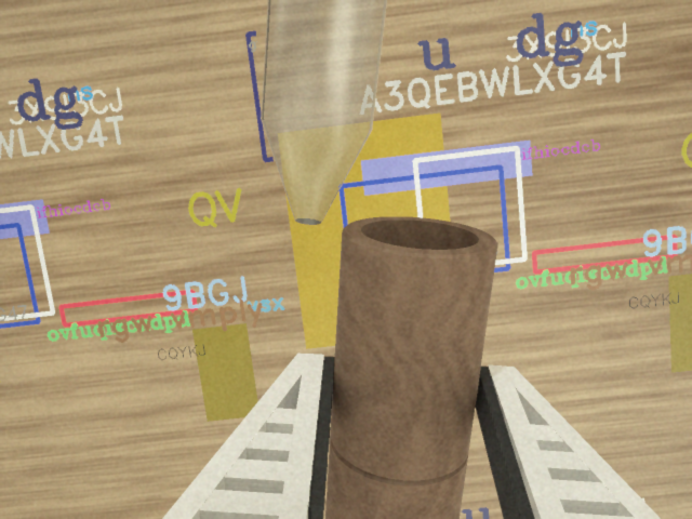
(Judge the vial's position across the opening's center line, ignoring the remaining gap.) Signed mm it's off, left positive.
17 mm

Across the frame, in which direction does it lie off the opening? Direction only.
left

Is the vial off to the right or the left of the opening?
It's off to the left.

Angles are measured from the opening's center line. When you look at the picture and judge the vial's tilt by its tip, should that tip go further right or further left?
The tip should go further right.

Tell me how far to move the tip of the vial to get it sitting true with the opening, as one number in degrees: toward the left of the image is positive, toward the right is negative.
-3°

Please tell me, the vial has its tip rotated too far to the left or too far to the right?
Too far to the left.

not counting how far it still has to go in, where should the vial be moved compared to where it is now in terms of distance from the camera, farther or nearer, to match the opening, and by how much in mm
farther, 4 mm
